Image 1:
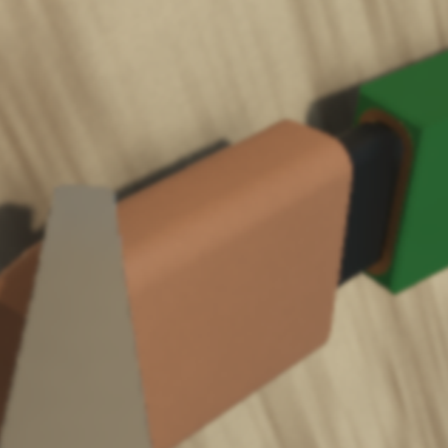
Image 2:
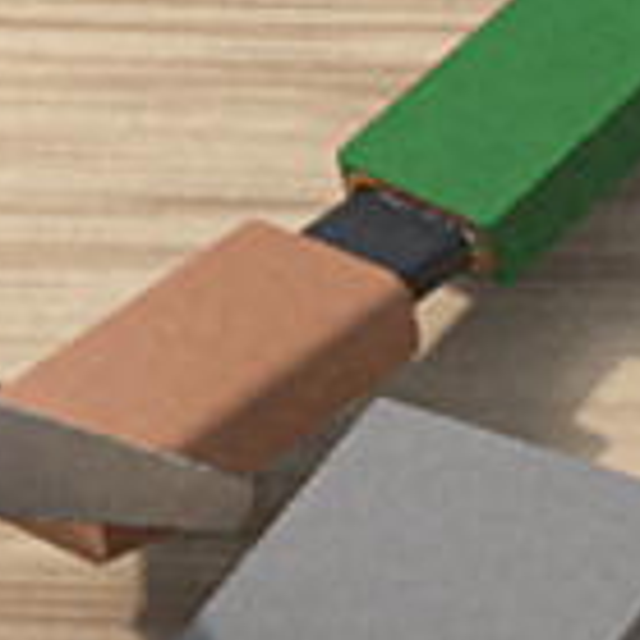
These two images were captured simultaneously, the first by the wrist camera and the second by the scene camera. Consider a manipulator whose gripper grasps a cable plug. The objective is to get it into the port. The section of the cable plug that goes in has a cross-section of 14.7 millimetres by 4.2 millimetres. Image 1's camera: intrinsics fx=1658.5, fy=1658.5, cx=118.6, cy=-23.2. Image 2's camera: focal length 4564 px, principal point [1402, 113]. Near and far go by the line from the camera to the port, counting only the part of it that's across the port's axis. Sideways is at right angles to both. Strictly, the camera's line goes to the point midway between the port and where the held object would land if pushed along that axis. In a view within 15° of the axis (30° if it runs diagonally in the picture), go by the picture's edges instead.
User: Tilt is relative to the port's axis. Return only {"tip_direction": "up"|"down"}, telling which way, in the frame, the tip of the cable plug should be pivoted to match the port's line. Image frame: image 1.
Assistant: {"tip_direction": "down"}
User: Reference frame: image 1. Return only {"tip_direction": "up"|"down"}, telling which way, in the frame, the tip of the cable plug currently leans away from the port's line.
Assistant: {"tip_direction": "up"}
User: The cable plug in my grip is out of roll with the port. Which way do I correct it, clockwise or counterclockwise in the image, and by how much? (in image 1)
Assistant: Clockwise, by 4.2°.
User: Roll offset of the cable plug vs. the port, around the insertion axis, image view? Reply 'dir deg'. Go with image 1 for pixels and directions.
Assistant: ccw 4.2
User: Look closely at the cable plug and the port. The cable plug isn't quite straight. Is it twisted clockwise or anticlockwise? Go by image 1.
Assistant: anticlockwise
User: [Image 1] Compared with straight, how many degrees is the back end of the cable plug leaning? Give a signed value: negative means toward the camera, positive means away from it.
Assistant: -6.1°
